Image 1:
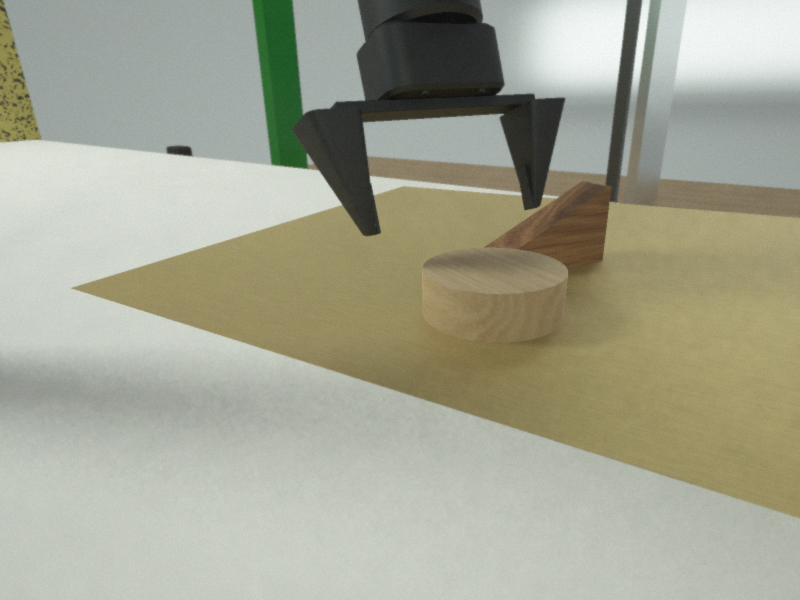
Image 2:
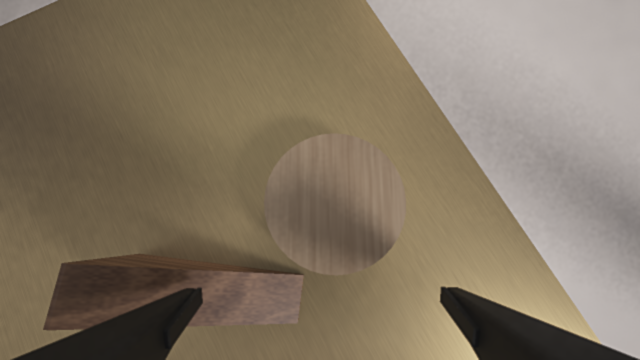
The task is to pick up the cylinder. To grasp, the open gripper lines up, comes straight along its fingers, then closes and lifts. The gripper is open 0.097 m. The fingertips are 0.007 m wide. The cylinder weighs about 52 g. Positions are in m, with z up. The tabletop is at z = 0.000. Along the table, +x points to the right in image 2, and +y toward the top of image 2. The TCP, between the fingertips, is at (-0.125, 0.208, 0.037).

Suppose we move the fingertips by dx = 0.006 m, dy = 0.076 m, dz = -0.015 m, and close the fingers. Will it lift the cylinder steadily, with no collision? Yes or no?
No

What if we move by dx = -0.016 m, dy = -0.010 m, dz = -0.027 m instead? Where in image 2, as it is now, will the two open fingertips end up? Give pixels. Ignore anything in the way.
(192, 302) and (386, 301)

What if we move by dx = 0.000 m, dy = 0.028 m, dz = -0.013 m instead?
(218, 226) and (423, 225)
